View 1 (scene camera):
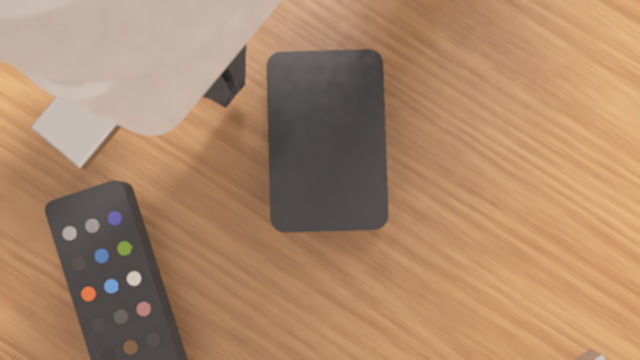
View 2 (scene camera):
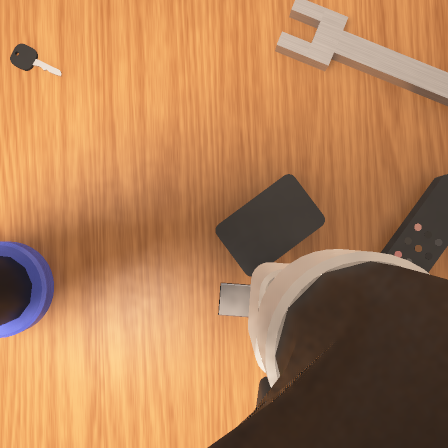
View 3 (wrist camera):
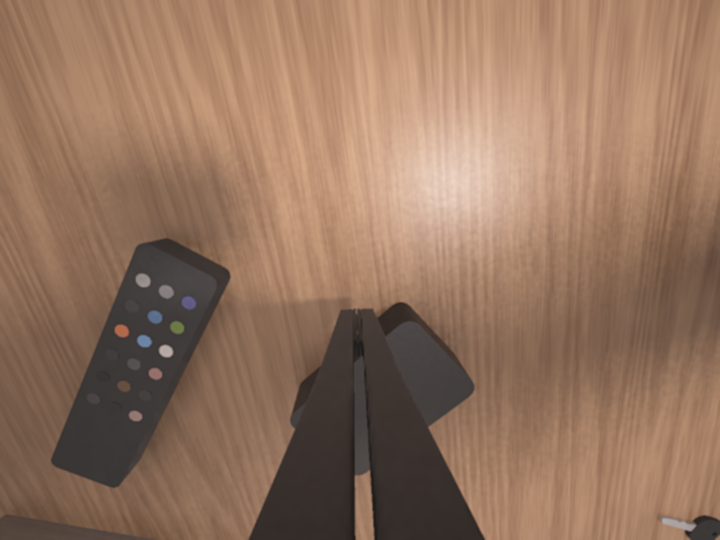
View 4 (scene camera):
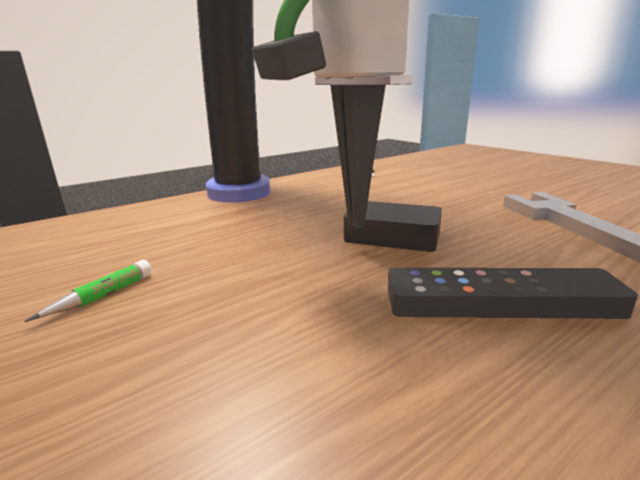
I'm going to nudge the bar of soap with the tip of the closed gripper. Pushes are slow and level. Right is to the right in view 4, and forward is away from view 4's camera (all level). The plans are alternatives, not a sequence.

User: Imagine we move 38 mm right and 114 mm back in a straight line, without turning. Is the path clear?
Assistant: Yes

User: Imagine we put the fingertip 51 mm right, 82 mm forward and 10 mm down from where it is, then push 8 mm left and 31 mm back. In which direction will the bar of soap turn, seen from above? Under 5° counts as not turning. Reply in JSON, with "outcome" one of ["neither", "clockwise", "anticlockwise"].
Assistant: {"outcome": "neither"}

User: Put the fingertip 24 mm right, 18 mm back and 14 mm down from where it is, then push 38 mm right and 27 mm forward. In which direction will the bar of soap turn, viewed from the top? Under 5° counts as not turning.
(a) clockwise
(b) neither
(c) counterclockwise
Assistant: c

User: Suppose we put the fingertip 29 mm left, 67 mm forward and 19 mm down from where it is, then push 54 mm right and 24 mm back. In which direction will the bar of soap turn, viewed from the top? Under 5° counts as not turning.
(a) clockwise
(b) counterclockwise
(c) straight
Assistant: c

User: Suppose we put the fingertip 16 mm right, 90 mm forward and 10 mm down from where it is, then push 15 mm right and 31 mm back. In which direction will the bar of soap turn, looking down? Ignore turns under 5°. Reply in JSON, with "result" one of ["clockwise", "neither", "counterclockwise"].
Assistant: {"result": "counterclockwise"}

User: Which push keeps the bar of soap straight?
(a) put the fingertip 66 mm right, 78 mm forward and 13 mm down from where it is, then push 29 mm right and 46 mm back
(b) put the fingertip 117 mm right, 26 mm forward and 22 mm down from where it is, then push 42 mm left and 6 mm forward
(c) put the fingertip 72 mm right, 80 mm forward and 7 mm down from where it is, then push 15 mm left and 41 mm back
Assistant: (b)

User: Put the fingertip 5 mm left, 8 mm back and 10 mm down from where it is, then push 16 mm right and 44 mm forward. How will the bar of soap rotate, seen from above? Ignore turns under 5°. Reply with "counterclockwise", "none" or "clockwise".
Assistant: clockwise

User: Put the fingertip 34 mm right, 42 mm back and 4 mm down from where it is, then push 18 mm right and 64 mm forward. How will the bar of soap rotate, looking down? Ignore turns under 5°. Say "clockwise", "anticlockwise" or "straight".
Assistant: anticlockwise

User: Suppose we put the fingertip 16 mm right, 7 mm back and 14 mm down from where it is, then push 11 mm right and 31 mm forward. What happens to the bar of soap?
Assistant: It slides, and turns clockwise by about 15° (seen from above).
